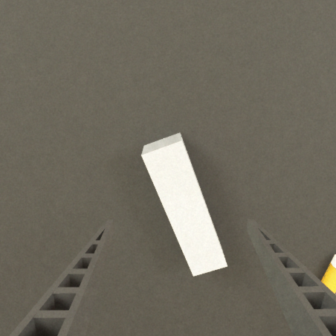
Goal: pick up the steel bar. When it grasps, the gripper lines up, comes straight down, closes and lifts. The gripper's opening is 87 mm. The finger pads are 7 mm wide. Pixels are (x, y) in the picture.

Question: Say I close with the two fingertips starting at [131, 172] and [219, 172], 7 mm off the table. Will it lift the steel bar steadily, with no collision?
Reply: No.
